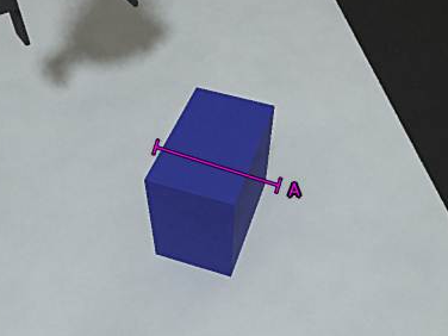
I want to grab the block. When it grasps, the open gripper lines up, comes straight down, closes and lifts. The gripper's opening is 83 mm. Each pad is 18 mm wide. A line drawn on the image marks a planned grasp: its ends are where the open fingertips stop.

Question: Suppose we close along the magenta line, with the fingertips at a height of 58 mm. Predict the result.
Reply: It's held firmly, and lifts cleanly.
